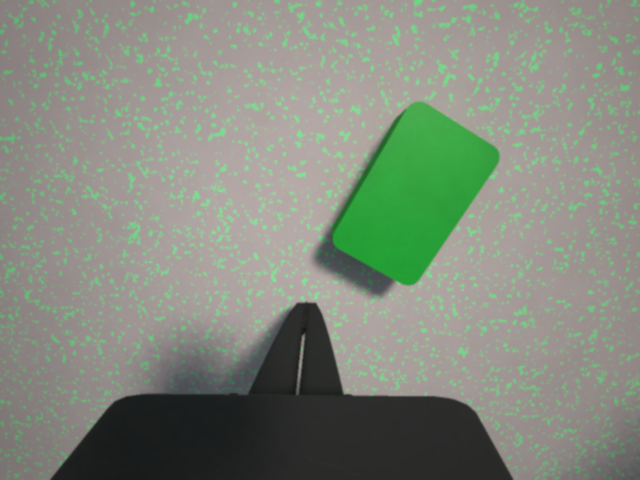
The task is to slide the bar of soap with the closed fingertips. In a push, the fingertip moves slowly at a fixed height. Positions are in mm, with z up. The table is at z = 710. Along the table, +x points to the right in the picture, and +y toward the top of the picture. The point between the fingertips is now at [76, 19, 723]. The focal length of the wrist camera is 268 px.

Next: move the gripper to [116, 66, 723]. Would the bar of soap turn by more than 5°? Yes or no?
No

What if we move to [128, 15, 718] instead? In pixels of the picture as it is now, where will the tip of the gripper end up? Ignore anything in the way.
[396, 307]

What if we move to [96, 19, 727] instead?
[342, 308]
